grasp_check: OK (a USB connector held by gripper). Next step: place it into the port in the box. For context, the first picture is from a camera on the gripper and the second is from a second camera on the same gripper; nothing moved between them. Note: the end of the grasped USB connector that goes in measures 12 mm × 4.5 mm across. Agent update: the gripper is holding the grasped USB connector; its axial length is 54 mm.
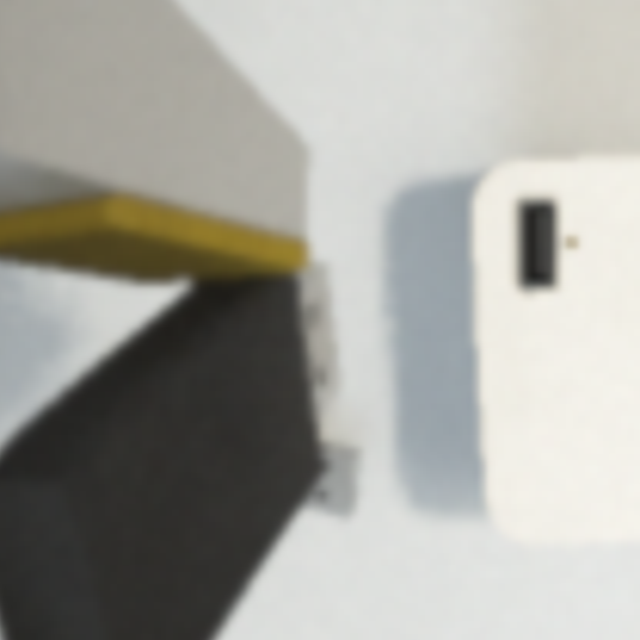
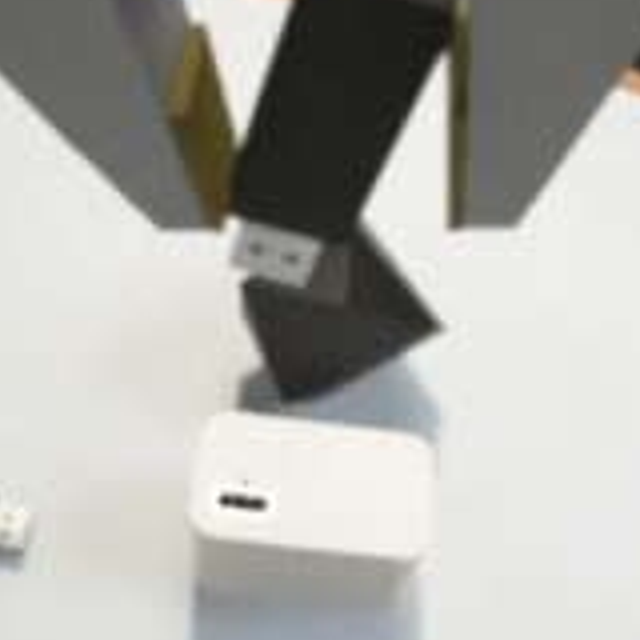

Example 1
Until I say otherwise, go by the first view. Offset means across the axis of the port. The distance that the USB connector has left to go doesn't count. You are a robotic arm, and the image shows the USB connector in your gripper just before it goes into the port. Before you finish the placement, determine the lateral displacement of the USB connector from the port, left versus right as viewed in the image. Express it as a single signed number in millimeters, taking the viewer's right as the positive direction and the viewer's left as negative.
-5.1 mm

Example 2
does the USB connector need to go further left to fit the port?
no

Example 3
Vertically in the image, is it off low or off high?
Low

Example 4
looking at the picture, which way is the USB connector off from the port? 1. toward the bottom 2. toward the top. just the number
1

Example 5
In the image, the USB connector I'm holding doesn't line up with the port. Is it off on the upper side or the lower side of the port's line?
lower

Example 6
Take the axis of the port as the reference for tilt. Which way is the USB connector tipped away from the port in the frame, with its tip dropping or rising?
rising

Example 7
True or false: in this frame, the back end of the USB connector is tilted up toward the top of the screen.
False

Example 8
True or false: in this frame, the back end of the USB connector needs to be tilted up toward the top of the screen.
True
